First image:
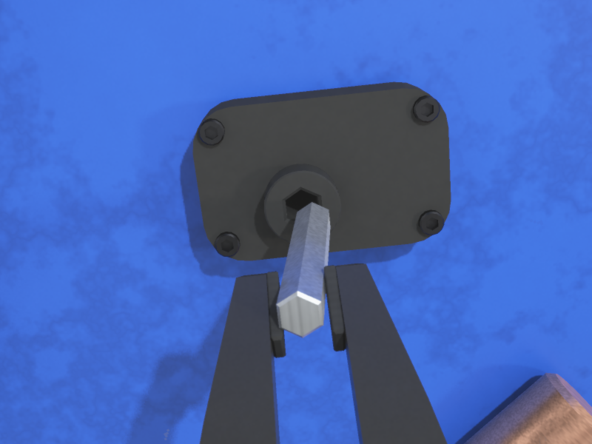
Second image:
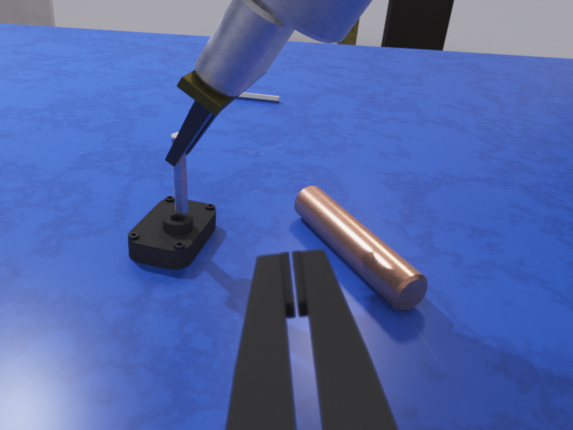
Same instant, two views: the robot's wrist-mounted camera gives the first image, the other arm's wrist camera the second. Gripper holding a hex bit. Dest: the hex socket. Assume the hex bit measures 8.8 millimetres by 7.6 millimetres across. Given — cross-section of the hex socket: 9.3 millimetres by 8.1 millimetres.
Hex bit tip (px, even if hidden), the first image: (313, 218)
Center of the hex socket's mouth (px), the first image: (302, 208)
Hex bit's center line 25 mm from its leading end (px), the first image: (308, 256)
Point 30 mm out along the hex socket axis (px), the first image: (308, 251)
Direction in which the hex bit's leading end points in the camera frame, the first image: [0.07, -0.32, 0.95]
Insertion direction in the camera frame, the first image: [-0.03, -0.31, 0.95]
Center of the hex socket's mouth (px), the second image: (177, 217)
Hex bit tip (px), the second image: (181, 210)
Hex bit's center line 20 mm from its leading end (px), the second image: (180, 183)
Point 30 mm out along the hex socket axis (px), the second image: (177, 173)
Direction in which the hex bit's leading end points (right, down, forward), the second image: [-0.07, 0.82, 0.57]
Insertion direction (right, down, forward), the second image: [-0.09, 0.87, 0.48]
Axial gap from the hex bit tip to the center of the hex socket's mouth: 3.9 mm
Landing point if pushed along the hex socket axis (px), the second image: (181, 216)
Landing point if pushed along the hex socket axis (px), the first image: (312, 214)
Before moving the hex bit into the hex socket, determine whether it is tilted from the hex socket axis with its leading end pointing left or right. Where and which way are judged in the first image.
Right
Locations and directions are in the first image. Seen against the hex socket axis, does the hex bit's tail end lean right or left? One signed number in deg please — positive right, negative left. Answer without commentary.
-6
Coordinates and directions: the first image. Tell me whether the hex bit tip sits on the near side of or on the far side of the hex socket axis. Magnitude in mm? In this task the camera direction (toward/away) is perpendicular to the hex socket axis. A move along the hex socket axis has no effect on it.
Far side, 1.8 mm
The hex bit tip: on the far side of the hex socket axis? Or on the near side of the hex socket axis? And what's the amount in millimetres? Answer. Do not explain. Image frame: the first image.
Far side, 1.8 mm
